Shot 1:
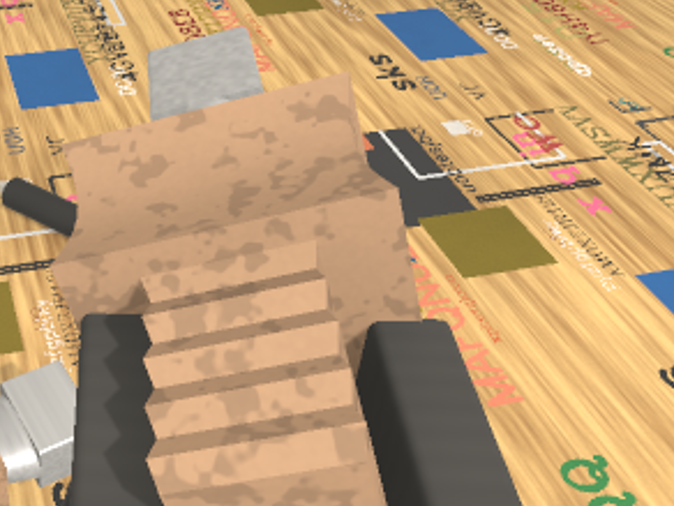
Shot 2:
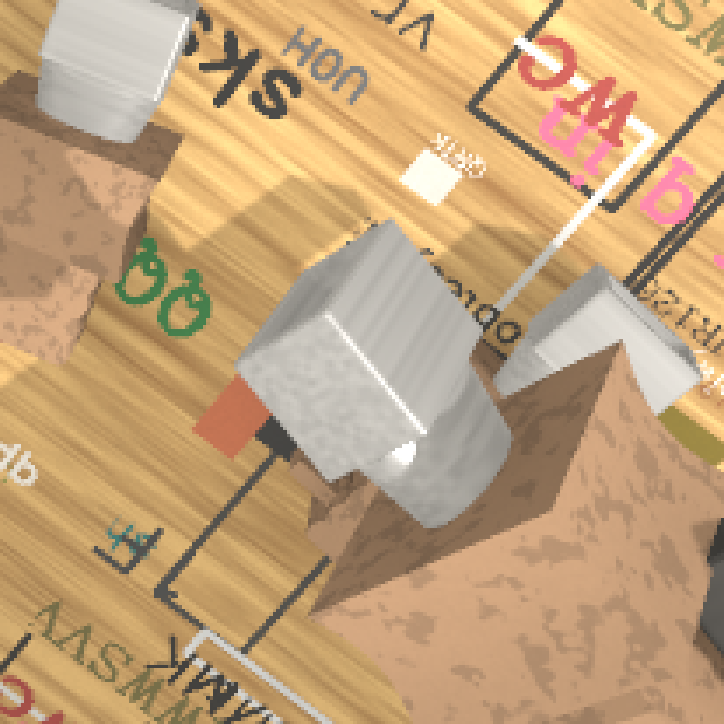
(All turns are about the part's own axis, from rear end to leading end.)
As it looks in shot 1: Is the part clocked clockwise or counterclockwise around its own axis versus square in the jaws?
counterclockwise
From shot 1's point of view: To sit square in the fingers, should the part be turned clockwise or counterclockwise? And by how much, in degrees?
18.1 deg clockwise
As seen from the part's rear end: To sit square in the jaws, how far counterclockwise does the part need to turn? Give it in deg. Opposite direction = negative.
-18.1
